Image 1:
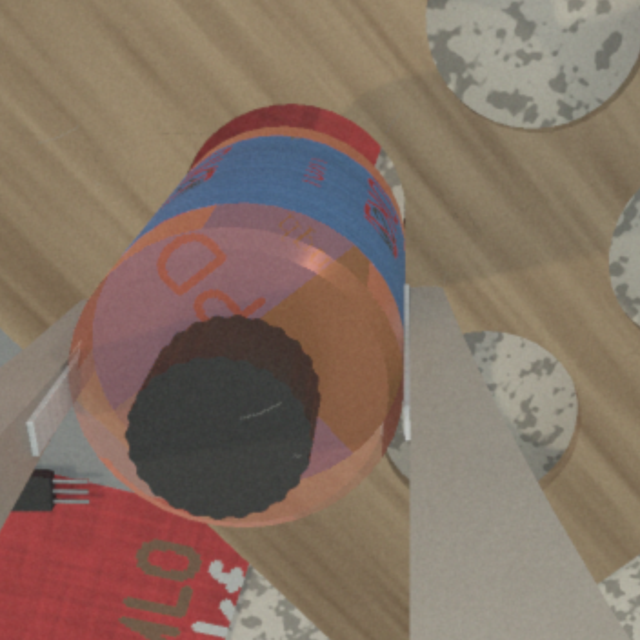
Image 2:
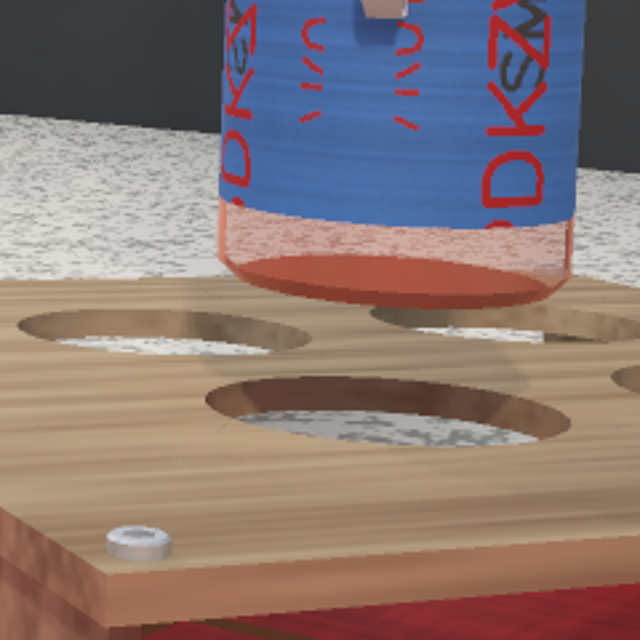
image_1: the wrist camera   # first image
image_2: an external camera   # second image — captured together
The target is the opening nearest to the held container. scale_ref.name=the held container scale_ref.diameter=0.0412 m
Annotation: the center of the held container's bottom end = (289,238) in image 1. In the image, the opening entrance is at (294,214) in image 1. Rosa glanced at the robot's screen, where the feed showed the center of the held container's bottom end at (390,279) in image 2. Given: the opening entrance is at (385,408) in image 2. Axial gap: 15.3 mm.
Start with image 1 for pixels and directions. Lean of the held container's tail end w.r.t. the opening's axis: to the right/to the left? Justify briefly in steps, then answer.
Leading end at (289,238)
50 mm back along its center line: (249,353)
If it were straight, that would be at (264,349)
The difference has a component of 13.4 px to the left
At about 7.66 px/mm, that's 13.4 / 7.66 = 1.7 mm
Its tail end leans asin(1.7 / 50) = 2° that way, so its leading end points to the right
=> Left
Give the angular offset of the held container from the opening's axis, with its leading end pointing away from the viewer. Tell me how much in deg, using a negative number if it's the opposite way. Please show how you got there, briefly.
If it were straight, the held container would be seen about 18° from end-on
It's seen about 19° from end-on
Its tail end leans 19 - 18 = 1° away from the viewer, so its leading end points toward the viewer
=> -1
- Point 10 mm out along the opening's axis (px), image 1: (291,229)
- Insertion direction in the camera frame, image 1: [-0.10, -0.33, 0.94]
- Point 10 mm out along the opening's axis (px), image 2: (388,324)
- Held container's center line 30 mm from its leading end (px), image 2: (401,27)
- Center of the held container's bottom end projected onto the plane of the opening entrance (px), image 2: (385,408)
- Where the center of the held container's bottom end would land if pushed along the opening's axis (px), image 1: (294,214)
